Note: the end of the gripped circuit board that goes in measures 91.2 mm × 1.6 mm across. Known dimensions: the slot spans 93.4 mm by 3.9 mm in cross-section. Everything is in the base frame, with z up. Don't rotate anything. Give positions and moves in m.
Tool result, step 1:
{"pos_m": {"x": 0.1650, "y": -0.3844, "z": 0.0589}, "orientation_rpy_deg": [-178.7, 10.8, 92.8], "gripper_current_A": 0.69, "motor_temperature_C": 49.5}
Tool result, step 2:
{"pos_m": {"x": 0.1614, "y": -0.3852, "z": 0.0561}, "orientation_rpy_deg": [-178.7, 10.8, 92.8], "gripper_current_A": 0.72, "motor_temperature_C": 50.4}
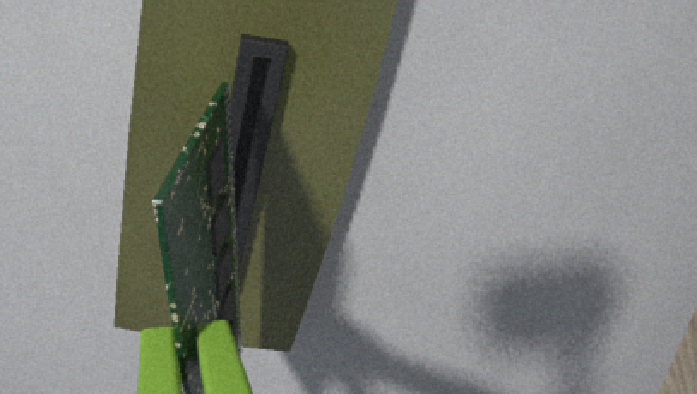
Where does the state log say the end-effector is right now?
{"x": 0.1614, "y": -0.3852, "z": 0.0561}
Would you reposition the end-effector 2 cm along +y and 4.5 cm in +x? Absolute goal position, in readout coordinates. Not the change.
{"x": 0.2064, "y": -0.3652, "z": 0.0561}
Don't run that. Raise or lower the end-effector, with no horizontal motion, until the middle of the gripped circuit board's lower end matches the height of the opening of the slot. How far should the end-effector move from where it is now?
{"x": 0.0000, "y": 0.0000, "z": -0.0087}
